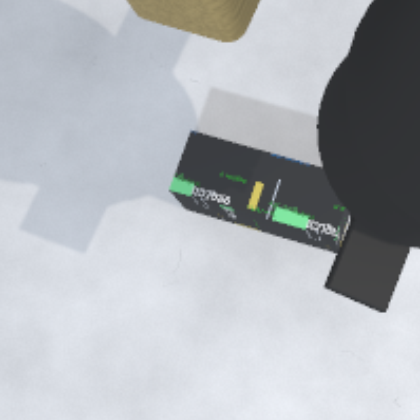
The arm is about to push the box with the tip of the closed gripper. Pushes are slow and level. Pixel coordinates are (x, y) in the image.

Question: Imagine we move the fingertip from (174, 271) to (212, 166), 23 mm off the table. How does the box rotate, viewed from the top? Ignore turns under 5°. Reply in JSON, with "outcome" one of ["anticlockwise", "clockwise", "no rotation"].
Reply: {"outcome": "clockwise"}

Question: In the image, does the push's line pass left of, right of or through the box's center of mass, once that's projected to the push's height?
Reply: Left of it

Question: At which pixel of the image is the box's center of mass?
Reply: (266, 193)
